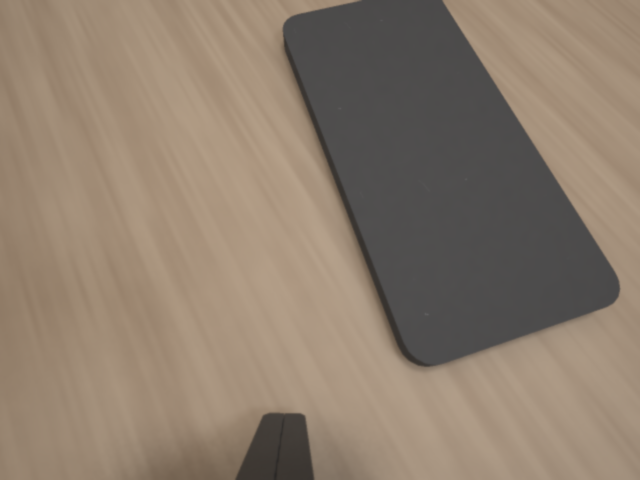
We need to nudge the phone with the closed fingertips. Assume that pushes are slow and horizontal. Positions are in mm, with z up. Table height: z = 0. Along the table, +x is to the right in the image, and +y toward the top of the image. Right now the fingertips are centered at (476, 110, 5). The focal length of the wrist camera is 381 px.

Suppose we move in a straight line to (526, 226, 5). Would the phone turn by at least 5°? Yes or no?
No
